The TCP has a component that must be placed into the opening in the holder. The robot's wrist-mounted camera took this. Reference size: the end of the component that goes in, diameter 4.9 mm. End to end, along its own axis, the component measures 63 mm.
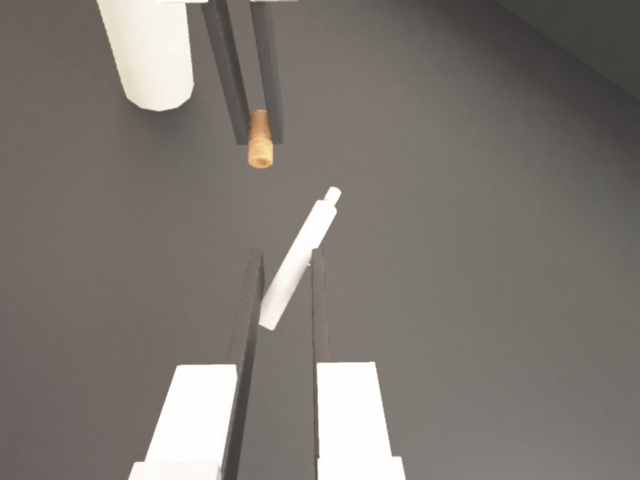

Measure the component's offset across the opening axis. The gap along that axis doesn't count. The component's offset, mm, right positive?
32 mm

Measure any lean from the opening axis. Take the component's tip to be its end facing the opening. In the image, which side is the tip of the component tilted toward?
Right

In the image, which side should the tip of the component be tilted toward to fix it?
Left

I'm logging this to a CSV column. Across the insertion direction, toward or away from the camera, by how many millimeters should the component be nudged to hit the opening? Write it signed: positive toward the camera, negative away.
1
